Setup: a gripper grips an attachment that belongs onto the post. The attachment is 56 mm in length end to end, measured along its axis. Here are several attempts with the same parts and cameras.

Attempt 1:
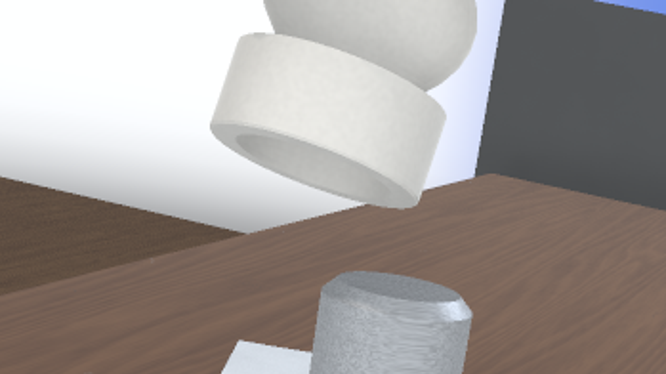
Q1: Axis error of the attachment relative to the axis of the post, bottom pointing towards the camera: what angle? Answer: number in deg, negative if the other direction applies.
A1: 19
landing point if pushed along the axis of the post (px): (298, 276)
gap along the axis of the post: 12.9 mm

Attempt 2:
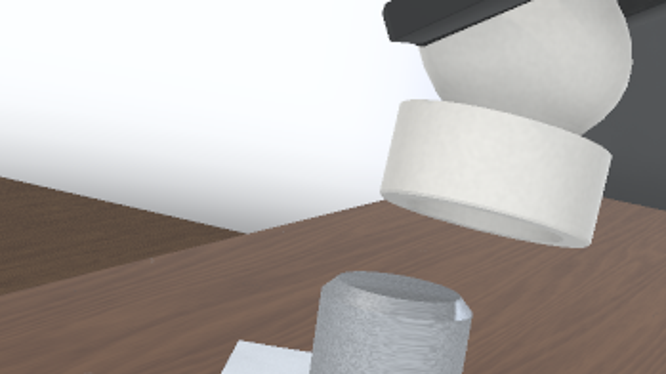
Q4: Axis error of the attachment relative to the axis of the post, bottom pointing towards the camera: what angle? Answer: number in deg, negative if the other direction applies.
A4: 14
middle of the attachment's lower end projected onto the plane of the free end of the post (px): (469, 307)
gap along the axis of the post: 10.4 mm

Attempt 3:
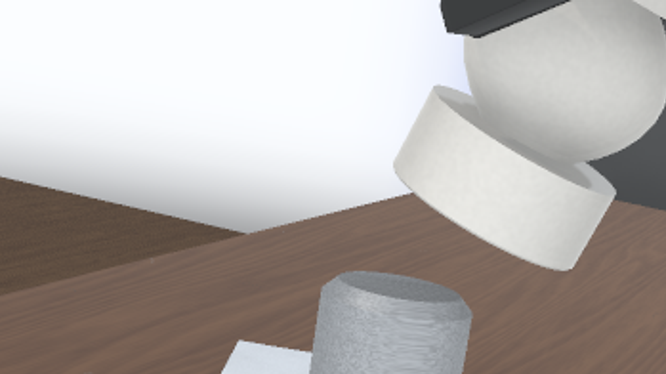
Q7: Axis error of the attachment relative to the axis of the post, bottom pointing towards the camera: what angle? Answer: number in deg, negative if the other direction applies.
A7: -4
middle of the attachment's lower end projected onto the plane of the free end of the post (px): (469, 292)
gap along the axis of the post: 9.7 mm

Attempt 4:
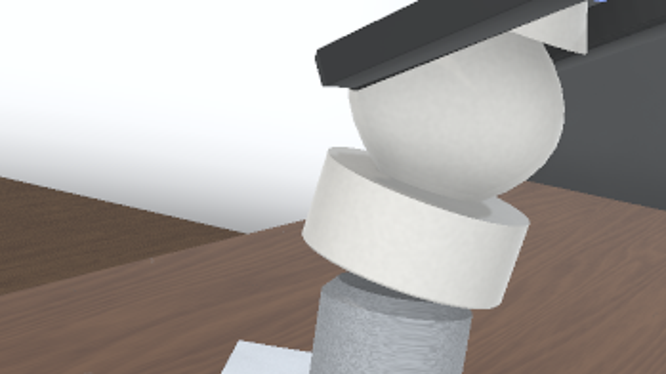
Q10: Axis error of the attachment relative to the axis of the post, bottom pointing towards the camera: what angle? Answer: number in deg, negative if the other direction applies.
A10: -2
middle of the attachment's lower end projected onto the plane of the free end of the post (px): (398, 286)
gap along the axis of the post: 2.2 mm

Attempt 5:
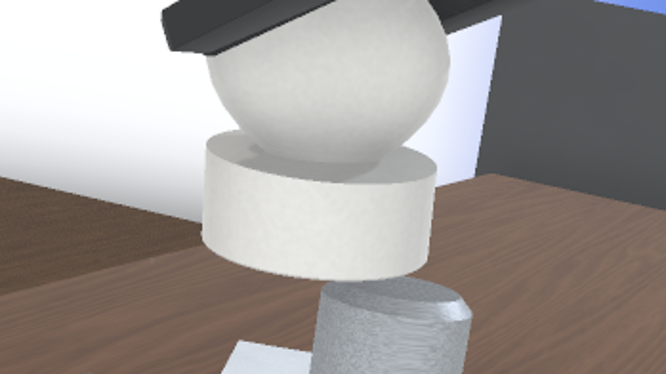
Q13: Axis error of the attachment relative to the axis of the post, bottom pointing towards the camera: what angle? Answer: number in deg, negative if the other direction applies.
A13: -6
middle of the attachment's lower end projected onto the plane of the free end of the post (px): (309, 292)
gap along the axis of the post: 5.2 mm

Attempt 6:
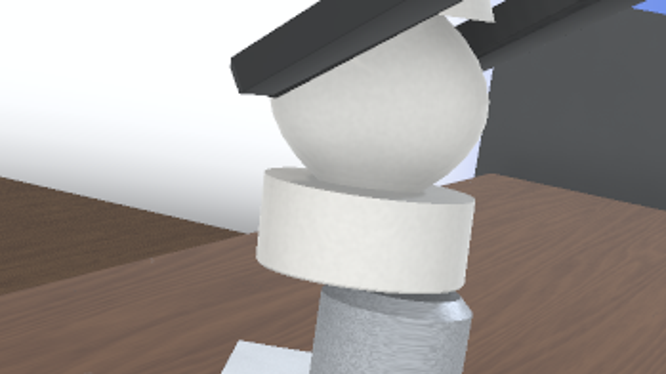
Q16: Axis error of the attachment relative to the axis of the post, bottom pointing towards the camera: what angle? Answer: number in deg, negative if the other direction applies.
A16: 1
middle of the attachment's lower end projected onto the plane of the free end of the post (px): (359, 277)
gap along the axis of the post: 0.7 mm
